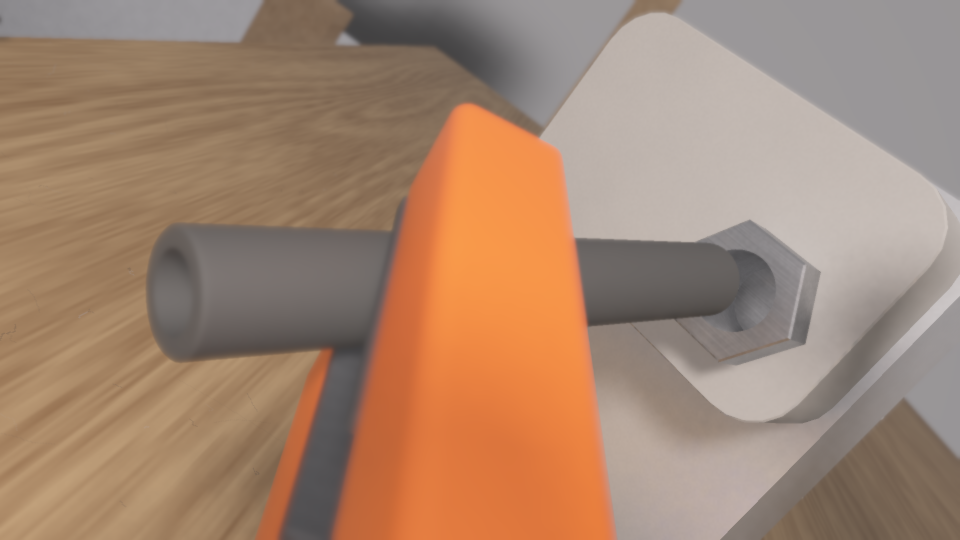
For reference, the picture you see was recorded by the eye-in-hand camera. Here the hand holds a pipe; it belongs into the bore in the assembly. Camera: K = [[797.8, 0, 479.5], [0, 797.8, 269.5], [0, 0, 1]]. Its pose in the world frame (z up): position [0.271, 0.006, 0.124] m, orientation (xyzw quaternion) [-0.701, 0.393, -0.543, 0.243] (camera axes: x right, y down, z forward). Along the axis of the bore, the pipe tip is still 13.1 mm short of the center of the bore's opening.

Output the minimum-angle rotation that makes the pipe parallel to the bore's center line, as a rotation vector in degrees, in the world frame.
[8, 9, 0]
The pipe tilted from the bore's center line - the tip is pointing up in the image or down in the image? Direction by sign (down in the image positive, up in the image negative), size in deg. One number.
-11
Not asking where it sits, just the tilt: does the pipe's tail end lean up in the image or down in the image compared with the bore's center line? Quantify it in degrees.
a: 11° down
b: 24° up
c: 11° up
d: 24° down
a
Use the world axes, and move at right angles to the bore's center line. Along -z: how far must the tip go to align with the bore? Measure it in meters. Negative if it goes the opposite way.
0.0000
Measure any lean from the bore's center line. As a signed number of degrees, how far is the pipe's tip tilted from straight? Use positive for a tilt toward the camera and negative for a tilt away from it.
+4°
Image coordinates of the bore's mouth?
[733, 290]
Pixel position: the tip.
[705, 279]
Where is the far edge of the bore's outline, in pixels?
[696, 276]
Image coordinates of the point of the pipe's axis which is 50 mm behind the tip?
[508, 284]
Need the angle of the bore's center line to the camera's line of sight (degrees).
22°
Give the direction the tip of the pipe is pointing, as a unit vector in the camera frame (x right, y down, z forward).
[0.71, 0.00, 0.70]
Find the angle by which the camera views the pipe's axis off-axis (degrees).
30°
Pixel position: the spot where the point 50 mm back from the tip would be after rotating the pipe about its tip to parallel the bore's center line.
[549, 220]
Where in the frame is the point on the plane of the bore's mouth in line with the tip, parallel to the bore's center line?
[732, 289]
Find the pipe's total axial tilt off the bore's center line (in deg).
12°
